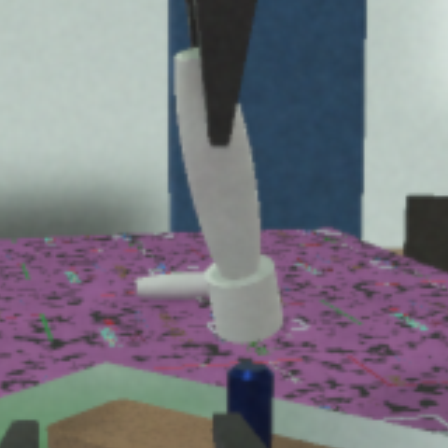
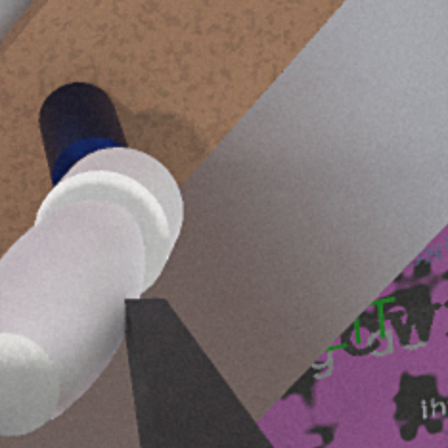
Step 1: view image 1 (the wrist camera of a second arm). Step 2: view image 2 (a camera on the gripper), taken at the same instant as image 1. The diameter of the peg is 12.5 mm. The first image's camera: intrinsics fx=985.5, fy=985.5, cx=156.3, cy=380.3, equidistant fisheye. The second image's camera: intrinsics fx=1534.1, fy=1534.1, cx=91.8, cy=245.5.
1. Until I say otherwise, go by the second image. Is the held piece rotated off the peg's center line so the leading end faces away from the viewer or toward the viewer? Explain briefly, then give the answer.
Leading end at (120, 209)
50 mm back along its center line: (54, 310)
If it were straight, that would be at (179, 399)
The difference has a component of 106.6 px toward the viewer
At about 7.78 px/mm, that's 106.6 / 7.78 = 13.7 mm
Its back end leans asin(13.7 / 50) = 16° that way, so its leading end points away from the viewer
=> Away
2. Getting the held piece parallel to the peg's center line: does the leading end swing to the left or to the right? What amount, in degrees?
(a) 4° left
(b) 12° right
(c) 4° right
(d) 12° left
d
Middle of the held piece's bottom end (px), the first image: (250, 325)
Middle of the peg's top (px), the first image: (251, 366)
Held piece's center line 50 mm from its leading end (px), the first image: (216, 149)
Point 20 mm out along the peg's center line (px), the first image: (252, 292)
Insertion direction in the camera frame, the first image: [0.01, 0.96, 0.29]
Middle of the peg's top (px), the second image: (95, 181)
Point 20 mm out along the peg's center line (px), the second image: (112, 241)
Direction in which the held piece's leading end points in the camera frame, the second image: [0.16, -0.24, 0.96]
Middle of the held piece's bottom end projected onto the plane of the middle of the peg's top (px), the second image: (110, 179)
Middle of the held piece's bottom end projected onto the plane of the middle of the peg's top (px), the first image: (249, 364)
